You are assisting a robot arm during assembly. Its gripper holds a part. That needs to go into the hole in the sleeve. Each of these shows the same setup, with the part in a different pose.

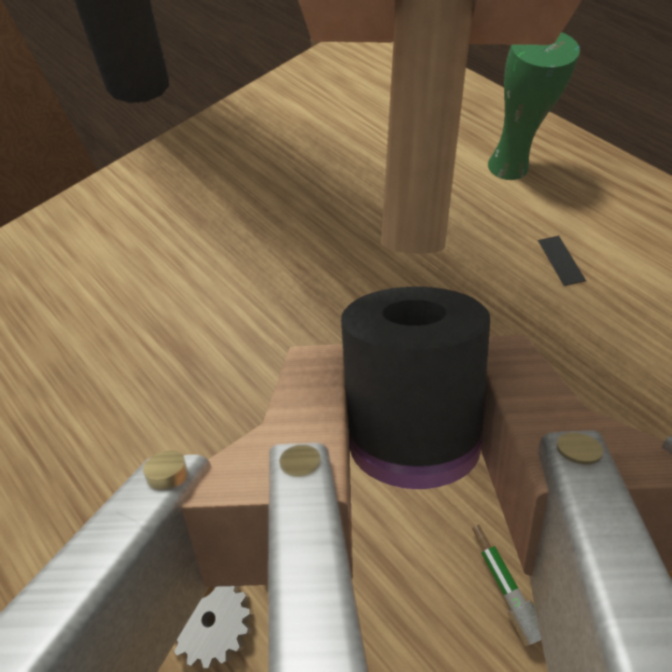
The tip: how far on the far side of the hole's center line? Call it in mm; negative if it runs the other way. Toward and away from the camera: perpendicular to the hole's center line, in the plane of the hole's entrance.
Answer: -5.3
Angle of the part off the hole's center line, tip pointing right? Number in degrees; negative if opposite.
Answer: -5
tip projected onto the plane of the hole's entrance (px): (412, 329)

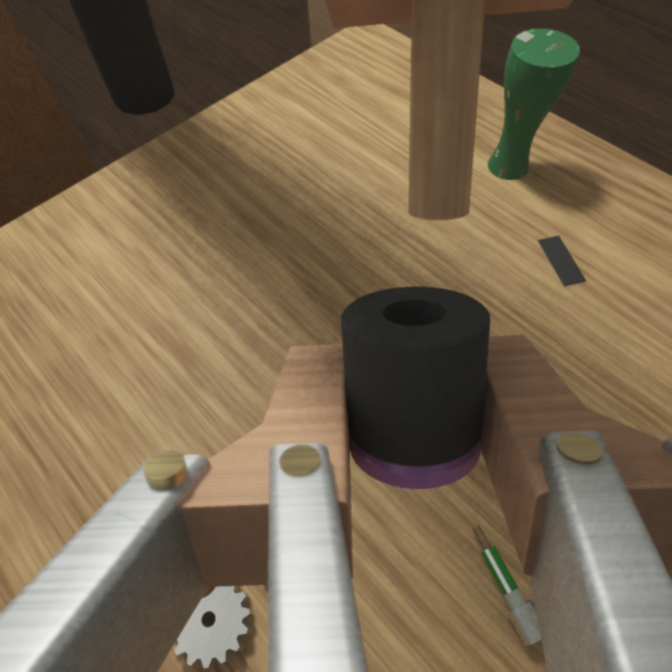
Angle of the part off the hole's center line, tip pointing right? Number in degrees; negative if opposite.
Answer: -1
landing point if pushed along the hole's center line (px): (436, 310)

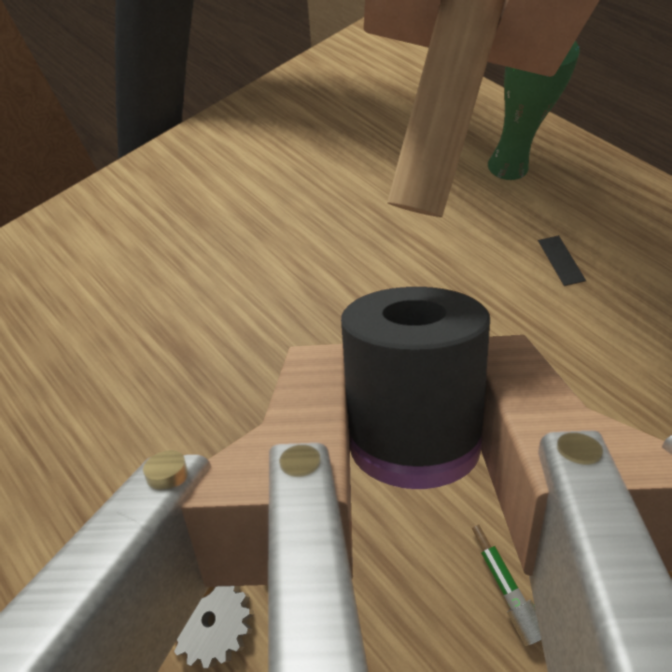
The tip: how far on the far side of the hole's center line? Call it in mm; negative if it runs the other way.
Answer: 3.7
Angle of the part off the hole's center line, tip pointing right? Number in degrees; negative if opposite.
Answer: -16
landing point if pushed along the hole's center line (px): (414, 301)

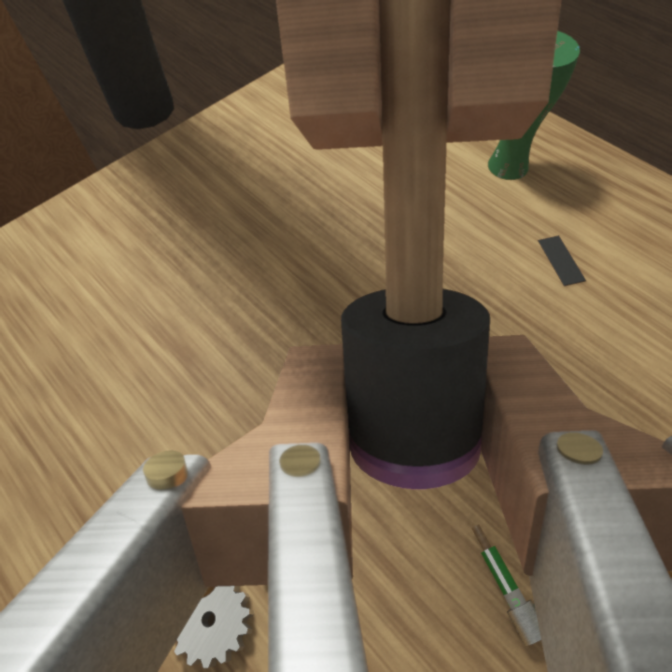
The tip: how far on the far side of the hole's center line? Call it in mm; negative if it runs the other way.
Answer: 0.0
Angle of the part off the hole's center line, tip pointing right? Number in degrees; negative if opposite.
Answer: 0
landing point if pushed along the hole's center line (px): (414, 312)

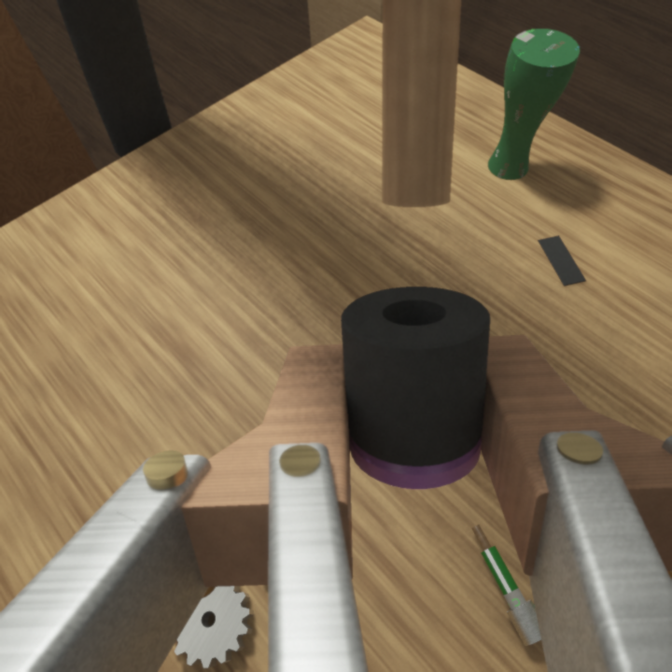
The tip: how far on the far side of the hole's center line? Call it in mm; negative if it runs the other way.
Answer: -6.4
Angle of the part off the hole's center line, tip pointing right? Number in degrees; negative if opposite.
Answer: -1
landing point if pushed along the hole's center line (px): (415, 332)

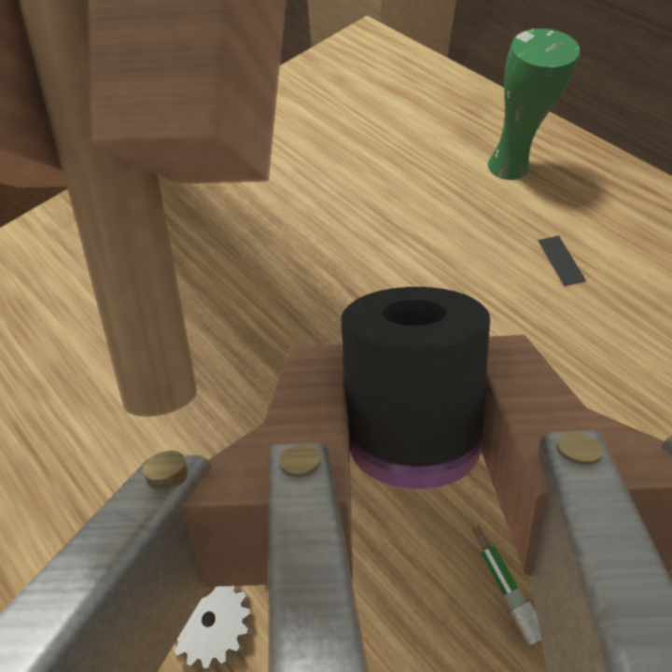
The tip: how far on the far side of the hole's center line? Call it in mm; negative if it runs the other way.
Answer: -15.7
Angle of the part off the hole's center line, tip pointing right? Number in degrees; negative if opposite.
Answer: -1
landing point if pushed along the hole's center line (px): (161, 400)
